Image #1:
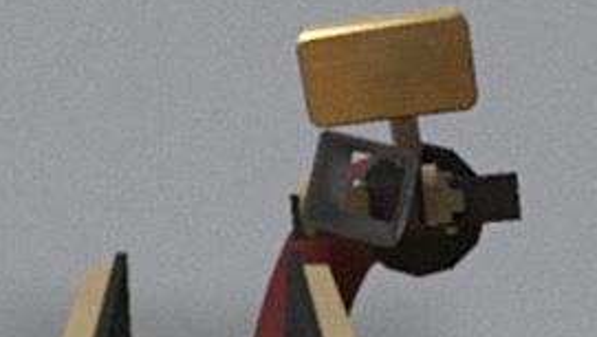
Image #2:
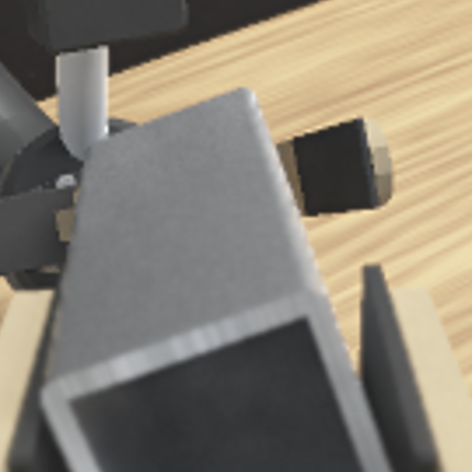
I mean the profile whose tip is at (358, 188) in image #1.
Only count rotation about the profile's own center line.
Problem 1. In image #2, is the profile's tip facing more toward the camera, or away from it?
away
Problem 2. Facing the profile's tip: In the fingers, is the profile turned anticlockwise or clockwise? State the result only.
clockwise
